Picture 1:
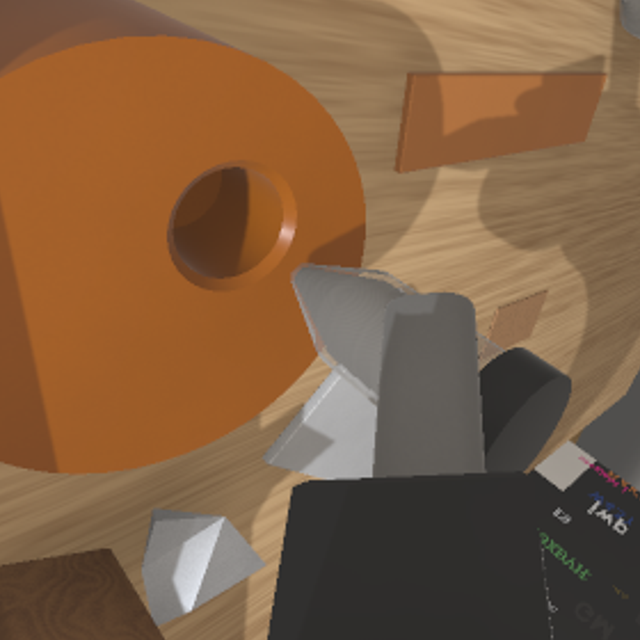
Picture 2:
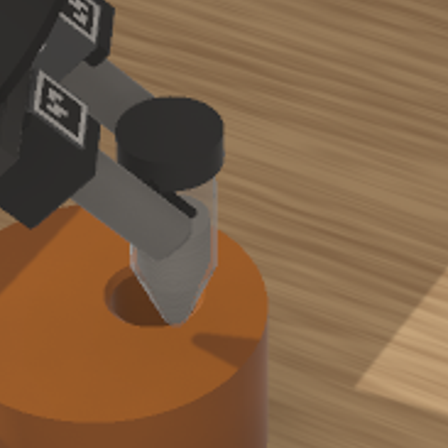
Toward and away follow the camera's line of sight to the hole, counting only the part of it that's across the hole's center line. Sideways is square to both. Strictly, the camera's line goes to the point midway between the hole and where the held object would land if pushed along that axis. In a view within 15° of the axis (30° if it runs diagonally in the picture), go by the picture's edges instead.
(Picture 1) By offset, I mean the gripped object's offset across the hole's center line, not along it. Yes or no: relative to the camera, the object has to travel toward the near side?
Yes
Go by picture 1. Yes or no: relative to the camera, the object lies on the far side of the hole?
Yes
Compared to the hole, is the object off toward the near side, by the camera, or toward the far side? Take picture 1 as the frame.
Toward the far side, 17.0 mm.
